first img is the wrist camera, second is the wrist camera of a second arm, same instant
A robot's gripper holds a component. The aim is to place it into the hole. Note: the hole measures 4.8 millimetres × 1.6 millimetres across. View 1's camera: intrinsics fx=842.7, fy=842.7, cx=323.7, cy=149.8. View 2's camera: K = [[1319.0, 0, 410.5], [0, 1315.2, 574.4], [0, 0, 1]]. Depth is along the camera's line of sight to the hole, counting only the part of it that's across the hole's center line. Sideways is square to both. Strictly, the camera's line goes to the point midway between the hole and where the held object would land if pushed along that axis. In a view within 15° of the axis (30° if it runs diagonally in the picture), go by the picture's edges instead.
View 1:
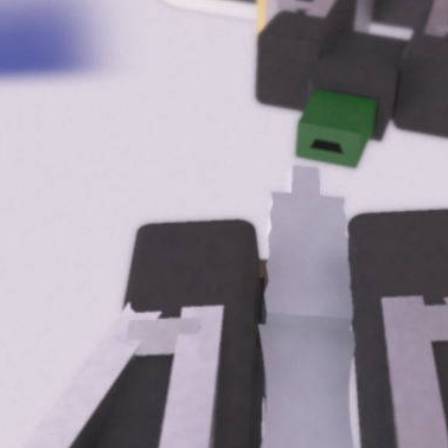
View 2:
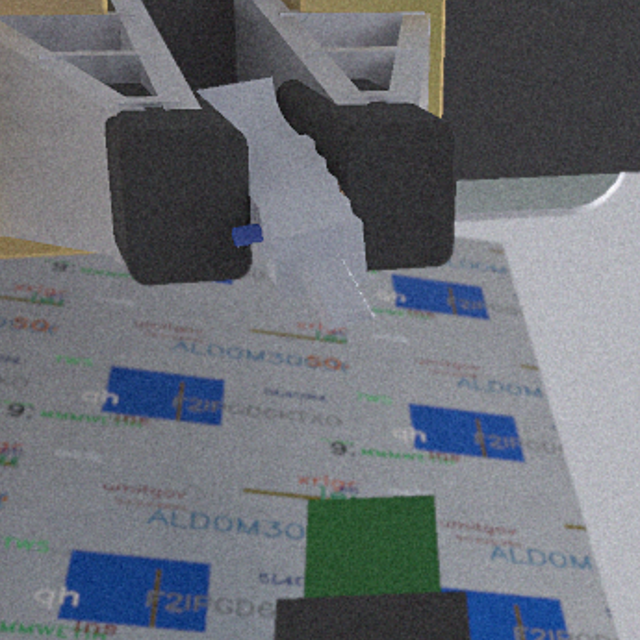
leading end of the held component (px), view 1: (305,169)
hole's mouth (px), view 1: (326,146)
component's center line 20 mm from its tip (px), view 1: (306,280)
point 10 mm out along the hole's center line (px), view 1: (307,182)
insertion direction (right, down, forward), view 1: [0.24, -0.46, 0.86]
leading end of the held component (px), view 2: (350,319)
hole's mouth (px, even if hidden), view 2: (373,527)
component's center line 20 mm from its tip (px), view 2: (291,206)
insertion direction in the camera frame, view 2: [0.03, 0.67, -0.74]
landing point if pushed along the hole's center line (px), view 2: (349,455)
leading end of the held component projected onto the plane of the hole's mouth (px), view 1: (340,104)
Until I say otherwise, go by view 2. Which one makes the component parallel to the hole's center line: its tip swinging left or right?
left
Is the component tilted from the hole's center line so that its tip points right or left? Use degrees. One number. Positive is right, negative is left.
15.3
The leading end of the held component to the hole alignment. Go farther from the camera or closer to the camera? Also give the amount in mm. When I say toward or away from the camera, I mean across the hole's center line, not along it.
6.3 mm farther
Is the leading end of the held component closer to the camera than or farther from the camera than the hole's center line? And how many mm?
6.3 mm closer
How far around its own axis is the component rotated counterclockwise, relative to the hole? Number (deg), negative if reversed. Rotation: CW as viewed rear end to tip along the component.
-1.8
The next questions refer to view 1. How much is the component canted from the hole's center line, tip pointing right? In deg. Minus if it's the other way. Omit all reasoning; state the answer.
-14.3
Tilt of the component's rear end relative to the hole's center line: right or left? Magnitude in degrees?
14.3° right
